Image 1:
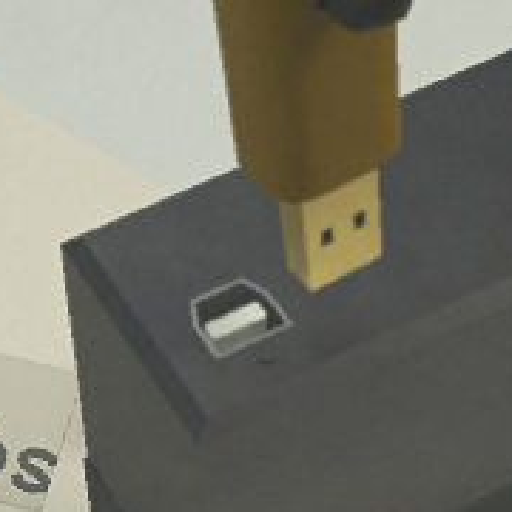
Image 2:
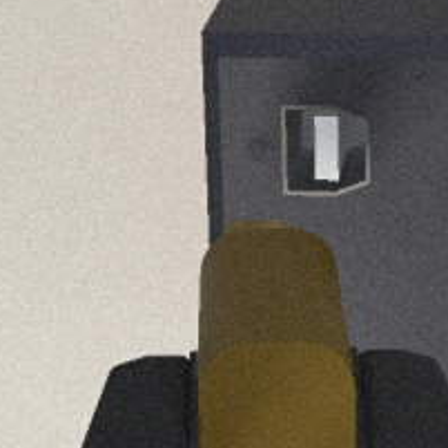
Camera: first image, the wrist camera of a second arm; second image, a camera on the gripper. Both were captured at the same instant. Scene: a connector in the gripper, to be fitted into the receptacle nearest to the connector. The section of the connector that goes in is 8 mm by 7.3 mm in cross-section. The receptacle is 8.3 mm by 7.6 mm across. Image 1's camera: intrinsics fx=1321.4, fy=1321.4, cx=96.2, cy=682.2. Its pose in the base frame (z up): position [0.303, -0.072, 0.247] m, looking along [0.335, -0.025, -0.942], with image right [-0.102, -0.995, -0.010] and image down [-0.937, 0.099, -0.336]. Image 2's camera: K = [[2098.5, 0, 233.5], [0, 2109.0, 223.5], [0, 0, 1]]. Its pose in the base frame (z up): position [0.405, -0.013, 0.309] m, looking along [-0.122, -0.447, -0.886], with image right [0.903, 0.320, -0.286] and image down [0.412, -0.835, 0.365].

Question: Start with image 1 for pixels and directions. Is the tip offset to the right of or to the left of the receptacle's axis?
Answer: right
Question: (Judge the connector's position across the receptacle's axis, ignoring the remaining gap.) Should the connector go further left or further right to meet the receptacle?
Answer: left
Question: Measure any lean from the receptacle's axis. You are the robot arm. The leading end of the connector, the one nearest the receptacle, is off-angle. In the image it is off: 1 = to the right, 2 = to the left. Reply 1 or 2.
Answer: 1
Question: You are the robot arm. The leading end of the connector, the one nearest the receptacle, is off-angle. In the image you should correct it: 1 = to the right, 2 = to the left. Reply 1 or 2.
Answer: 2
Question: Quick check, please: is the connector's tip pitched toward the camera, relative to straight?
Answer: Yes
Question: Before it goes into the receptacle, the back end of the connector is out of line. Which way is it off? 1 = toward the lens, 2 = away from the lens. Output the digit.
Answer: 2
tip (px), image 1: [327, 256]
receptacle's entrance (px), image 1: [235, 315]
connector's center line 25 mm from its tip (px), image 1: [305, 21]
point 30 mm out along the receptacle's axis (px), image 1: [242, 74]
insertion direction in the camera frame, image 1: [0.07, 0.45, 0.89]
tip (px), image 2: [266, 259]
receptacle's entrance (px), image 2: [325, 151]
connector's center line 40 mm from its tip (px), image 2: [277, 426]
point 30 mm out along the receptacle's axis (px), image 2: [284, 276]
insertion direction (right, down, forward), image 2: [0.15, -0.37, 0.92]
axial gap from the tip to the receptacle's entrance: 8.7 mm
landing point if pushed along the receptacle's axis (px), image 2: [278, 224]
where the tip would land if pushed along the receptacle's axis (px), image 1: [320, 316]
